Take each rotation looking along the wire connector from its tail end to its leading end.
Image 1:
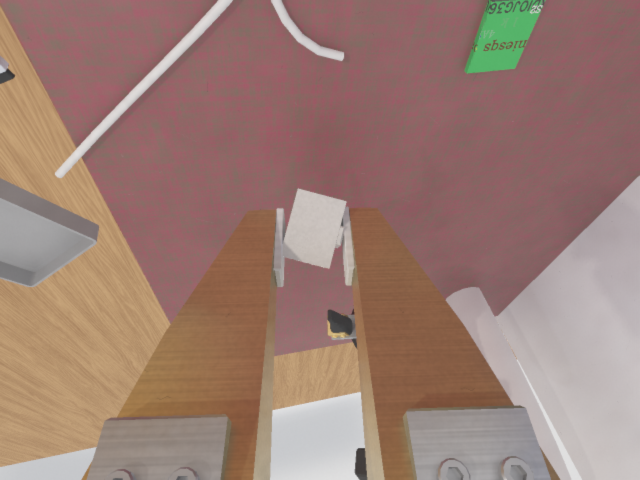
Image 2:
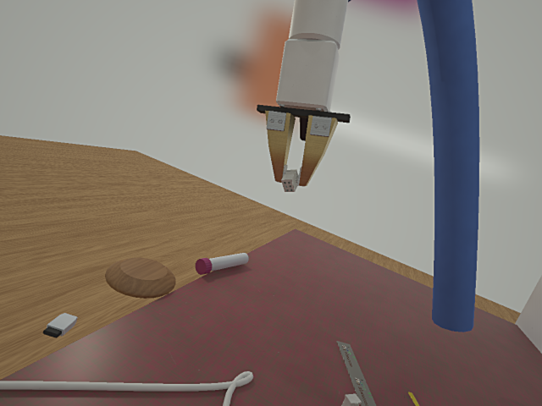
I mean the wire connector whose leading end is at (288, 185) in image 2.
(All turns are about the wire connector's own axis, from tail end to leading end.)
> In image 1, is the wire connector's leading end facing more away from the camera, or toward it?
Away
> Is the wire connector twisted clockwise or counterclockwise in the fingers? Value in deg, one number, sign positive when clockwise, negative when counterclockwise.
16
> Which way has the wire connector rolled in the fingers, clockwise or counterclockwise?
Clockwise
